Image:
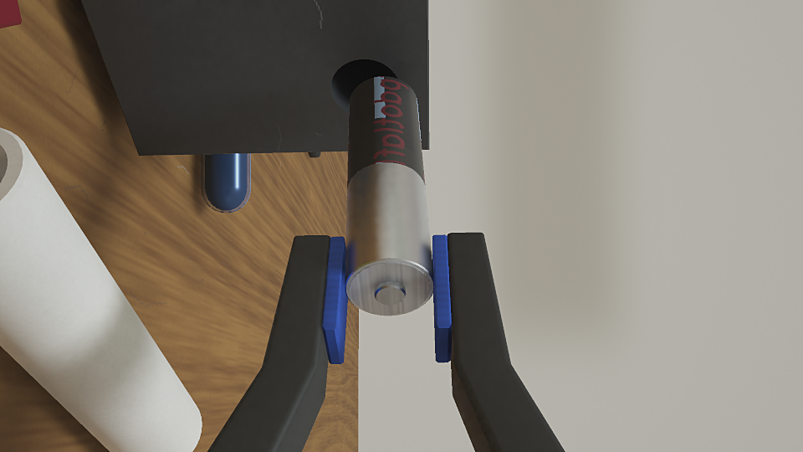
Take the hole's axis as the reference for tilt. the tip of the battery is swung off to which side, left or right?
left

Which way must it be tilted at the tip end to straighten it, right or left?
right

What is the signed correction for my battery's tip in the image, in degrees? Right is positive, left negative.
3°

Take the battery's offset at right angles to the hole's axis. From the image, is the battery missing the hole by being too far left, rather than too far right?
No
